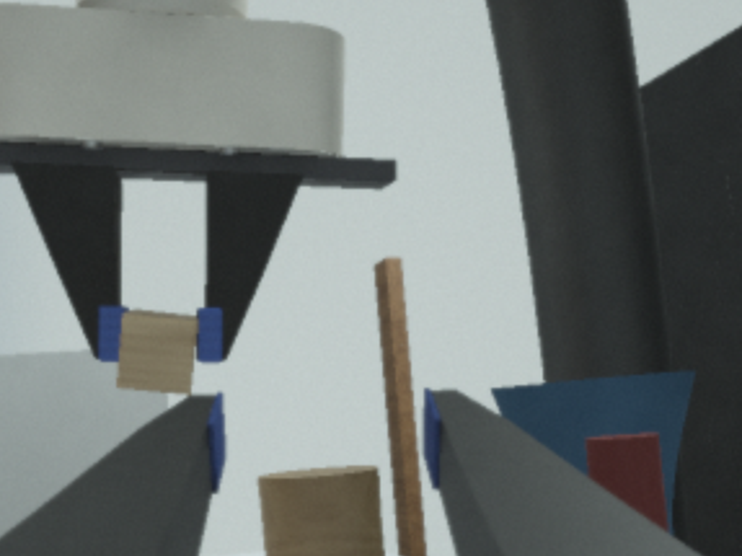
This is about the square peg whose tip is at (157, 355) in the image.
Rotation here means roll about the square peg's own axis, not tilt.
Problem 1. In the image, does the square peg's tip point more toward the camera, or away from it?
toward
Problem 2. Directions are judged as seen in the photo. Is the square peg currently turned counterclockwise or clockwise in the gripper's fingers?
clockwise
